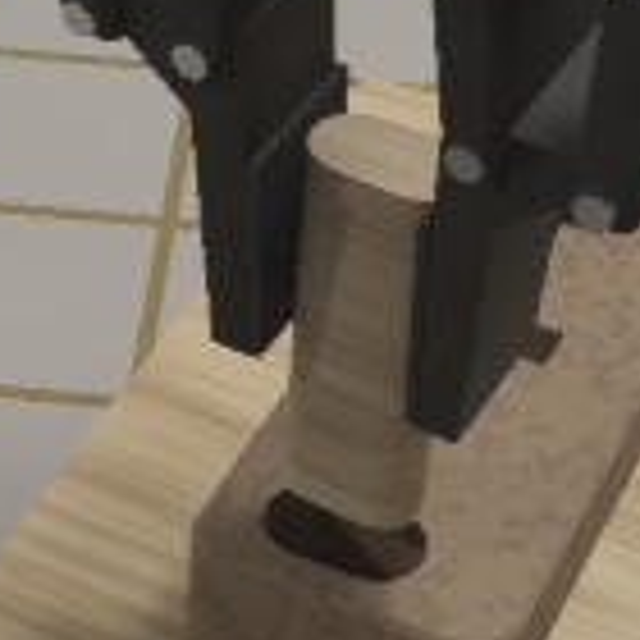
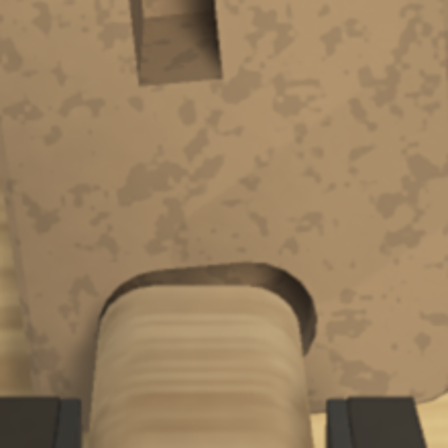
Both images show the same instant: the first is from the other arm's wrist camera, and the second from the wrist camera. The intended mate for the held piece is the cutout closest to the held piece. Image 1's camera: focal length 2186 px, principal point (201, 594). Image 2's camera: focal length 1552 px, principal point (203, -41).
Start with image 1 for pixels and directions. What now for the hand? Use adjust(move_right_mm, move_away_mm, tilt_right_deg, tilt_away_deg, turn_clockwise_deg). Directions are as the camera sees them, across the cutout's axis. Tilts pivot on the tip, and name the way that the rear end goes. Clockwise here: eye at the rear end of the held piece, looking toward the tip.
adjust(-0.2, -2.8, 0, 0, -6)

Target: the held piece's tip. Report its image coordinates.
(352, 485)

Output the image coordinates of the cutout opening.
(345, 531)

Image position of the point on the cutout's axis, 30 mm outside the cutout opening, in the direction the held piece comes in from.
(364, 370)

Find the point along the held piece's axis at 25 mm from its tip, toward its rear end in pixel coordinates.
(368, 348)

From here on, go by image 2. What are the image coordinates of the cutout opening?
(207, 326)

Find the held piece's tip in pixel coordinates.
(199, 337)

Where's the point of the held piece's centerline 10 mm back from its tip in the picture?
(200, 392)

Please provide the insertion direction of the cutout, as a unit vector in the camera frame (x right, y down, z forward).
[-0.01, -0.31, 0.95]

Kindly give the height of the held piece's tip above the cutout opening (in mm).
6.4

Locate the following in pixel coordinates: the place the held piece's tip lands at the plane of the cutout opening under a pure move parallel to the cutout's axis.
(198, 304)

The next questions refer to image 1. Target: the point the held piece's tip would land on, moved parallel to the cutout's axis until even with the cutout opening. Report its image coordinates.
(348, 517)
